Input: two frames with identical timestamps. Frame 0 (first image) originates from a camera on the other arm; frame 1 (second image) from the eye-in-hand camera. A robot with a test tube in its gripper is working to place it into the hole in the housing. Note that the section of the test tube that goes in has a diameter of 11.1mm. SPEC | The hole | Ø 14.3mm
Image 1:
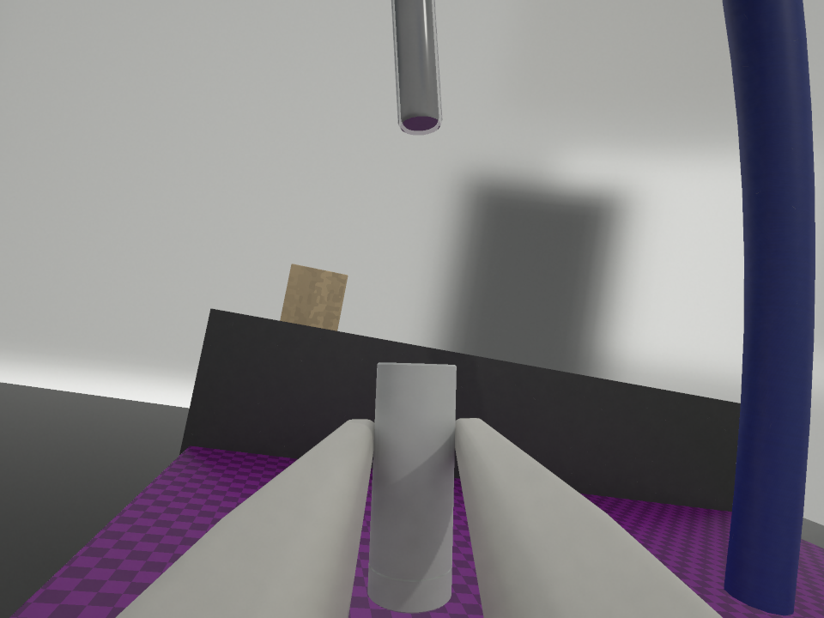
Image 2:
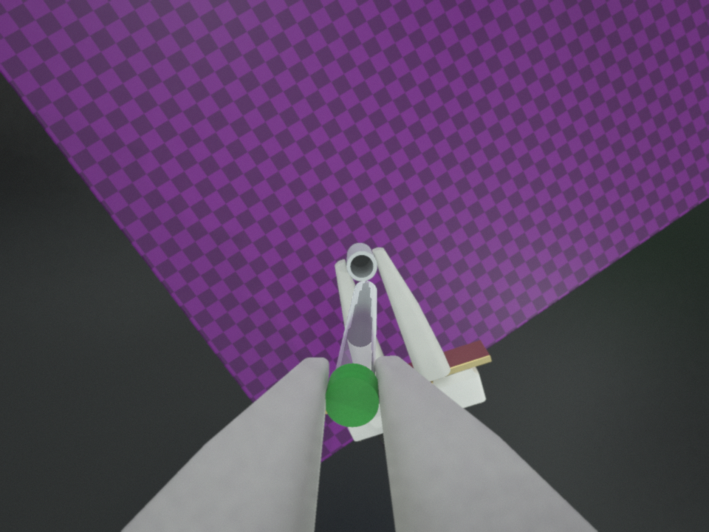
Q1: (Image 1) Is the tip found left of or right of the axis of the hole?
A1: left

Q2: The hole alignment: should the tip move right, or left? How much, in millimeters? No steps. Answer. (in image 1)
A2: right, 1.0 mm

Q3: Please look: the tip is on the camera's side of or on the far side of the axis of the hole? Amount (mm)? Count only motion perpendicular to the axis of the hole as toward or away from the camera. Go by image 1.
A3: camera's side, 2.6 mm

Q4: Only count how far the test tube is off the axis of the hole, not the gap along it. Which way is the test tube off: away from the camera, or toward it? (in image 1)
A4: toward

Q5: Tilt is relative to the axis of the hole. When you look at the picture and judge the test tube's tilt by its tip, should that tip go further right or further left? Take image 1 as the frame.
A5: The tip should go further left.

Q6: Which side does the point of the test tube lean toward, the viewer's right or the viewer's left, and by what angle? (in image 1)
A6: The viewer's right, 5°
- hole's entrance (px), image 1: (416, 363)
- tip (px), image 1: (420, 126)
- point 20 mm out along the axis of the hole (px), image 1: (419, 280)
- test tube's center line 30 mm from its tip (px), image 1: (413, 12)
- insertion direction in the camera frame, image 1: [-0.03, 0.99, -0.12]
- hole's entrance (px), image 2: (361, 266)
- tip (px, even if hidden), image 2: (365, 291)
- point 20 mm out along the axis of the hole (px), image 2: (362, 271)
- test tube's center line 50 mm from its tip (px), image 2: (360, 330)
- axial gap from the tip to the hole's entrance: 58.3 mm
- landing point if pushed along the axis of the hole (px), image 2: (361, 270)
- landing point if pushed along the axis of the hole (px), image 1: (412, 363)

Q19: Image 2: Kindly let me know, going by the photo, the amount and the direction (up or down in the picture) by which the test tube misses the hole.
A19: Down, 2.8 mm

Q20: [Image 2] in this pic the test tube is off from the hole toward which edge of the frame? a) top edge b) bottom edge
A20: b

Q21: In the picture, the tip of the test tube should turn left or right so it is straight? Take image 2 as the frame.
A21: left

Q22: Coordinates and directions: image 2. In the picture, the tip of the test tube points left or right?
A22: right
